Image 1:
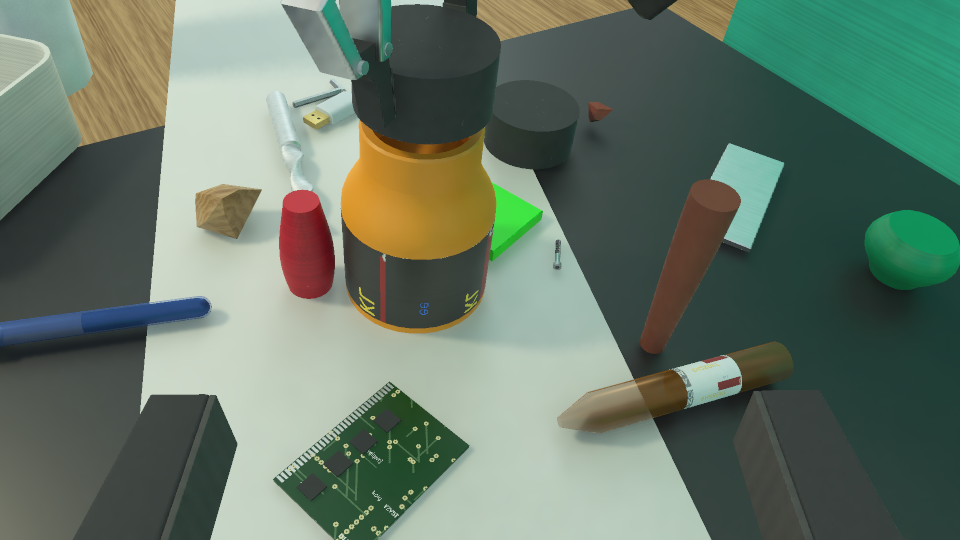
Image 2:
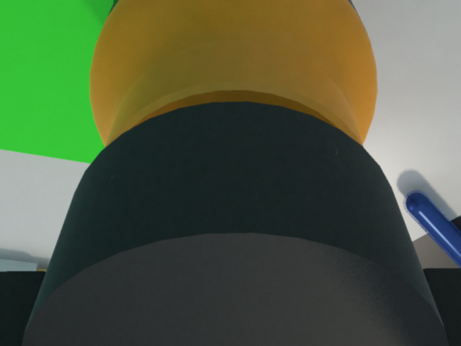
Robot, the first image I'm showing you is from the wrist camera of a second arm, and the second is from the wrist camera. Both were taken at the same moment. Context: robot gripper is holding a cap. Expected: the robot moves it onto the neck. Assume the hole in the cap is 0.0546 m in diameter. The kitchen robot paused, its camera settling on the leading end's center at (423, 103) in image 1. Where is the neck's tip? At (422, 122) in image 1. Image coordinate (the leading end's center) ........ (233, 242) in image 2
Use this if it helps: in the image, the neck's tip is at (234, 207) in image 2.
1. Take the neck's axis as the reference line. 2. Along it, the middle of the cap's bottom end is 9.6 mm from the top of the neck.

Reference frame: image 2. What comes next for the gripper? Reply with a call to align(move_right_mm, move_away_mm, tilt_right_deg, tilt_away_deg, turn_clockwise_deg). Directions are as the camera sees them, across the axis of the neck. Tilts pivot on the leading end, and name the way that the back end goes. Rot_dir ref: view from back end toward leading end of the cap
align(0.2, 0.0, 0, 0, 0)
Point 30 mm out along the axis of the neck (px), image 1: (425, 58)
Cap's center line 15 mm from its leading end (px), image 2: (234, 308)
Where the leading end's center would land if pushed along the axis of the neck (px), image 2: (233, 207)
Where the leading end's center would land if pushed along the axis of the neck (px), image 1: (422, 122)
